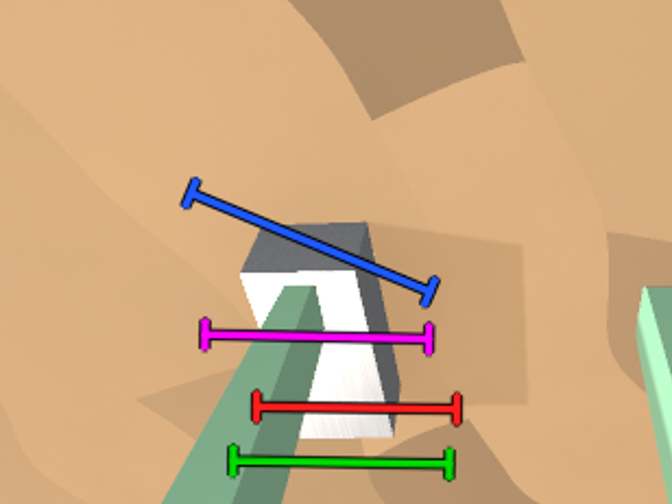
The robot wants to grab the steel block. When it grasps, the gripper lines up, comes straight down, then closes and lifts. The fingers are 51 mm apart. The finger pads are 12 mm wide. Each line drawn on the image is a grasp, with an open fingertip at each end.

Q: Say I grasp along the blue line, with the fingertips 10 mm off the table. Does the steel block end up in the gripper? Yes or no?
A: No
